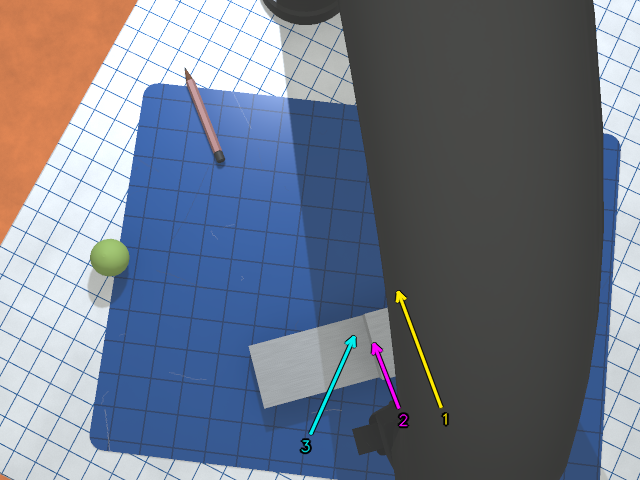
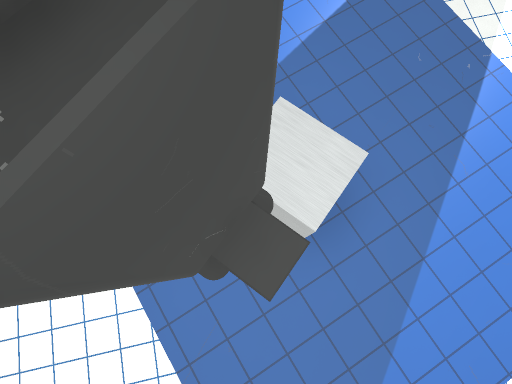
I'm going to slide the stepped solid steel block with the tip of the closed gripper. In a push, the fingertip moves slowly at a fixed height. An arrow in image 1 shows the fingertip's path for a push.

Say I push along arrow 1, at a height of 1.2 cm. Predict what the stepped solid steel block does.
It slides, and turns counterclockwise by about 40° (seen from above).

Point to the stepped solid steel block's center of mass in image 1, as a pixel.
(374, 345)
